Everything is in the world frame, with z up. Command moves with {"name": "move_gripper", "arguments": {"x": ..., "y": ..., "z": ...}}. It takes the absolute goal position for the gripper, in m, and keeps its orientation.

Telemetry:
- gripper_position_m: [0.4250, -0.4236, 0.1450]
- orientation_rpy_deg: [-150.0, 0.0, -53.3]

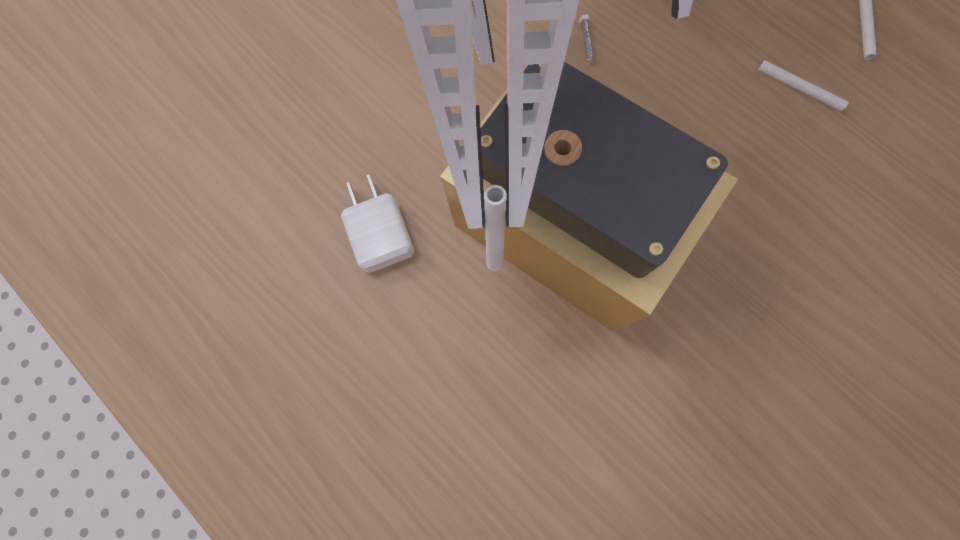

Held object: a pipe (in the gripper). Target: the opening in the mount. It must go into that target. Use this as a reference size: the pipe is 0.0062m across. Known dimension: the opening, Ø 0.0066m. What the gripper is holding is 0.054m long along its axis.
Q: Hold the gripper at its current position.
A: {"name": "move_gripper", "arguments": {"x": 0.4250, "y": -0.4236, "z": 0.1450}}
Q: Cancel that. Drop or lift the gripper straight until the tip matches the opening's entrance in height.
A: {"name": "move_gripper", "arguments": {"x": 0.4250, "y": -0.4236, "z": 0.1422}}
